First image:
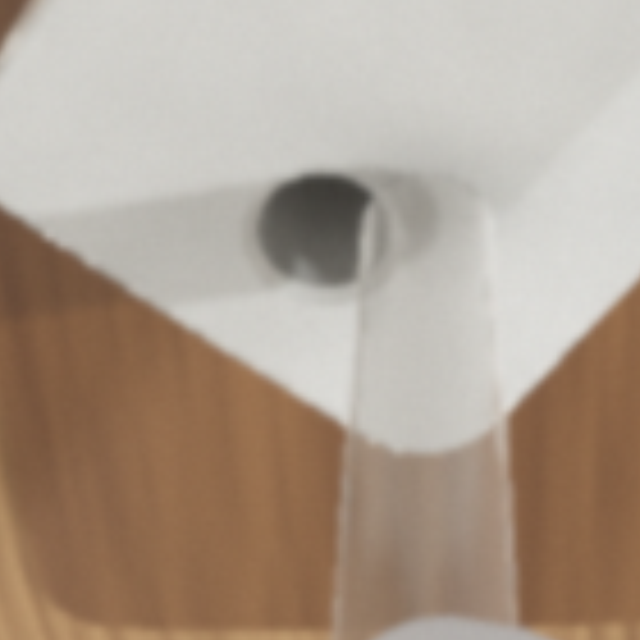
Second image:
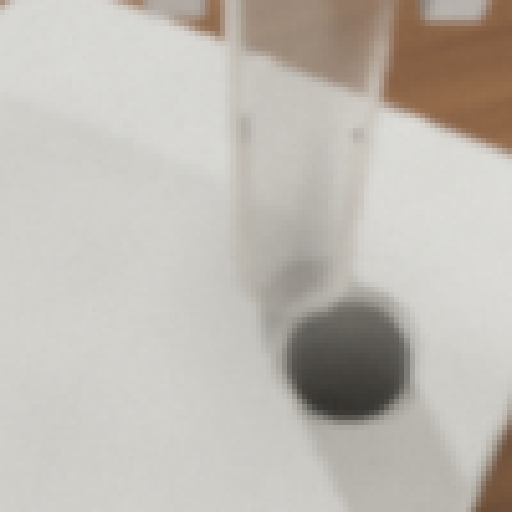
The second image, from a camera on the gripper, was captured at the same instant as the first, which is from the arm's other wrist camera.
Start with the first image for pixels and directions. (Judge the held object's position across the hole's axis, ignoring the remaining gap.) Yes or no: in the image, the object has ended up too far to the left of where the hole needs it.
No

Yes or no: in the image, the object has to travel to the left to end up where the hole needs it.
Yes

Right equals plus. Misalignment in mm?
10.2 mm

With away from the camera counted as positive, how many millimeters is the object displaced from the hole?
-3.9 mm
